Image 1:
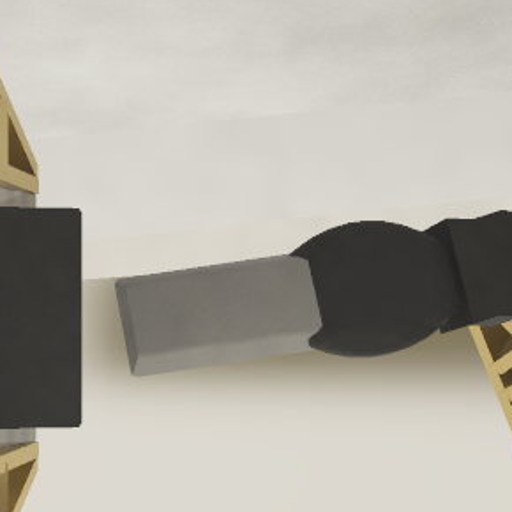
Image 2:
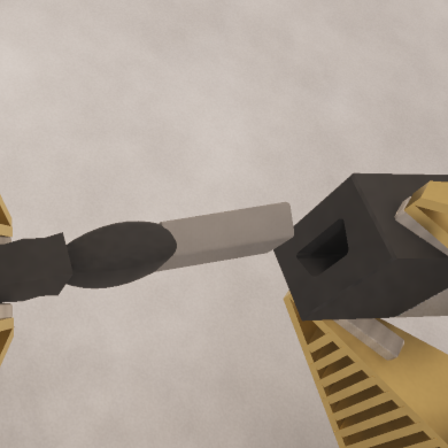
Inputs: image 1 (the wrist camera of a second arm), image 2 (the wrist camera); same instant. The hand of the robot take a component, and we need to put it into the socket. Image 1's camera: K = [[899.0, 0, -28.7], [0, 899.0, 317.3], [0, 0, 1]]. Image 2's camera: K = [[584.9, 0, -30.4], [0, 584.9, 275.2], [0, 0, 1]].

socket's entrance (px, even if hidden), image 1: (64, 317)
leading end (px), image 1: (127, 324)
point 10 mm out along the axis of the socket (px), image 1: (149, 317)
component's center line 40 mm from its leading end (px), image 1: (451, 276)
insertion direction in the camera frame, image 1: [-0.99, 0.00, -0.13]
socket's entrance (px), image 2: (324, 251)
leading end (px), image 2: (275, 229)
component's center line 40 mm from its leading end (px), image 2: (54, 266)
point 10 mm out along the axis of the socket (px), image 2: (273, 251)
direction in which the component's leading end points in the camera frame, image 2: [0.98, -0.16, 0.09]
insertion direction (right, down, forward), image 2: [0.98, -0.02, 0.18]
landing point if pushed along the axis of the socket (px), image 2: (318, 229)
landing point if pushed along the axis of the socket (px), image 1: (56, 324)
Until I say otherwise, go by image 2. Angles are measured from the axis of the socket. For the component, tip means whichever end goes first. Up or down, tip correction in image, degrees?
Down 8.7°
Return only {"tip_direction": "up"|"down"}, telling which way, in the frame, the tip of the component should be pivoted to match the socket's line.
{"tip_direction": "down"}
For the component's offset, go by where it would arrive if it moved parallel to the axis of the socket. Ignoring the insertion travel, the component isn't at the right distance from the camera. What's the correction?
Bring it closer to the camera.
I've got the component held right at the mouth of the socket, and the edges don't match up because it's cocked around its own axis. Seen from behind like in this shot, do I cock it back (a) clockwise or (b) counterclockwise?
b
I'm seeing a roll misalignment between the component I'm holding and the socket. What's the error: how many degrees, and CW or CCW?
11.0° CW
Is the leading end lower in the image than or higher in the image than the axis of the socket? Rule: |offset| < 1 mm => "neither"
higher
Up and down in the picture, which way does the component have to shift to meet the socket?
Down
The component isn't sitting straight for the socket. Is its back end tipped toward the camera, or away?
Away
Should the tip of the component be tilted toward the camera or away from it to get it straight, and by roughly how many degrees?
Away from the camera, 4.6°
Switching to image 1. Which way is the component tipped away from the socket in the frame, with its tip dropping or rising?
dropping
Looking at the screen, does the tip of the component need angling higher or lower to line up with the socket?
Higher
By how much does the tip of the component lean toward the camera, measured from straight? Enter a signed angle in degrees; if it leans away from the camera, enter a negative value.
-5.0°
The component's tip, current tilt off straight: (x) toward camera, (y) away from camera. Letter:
y
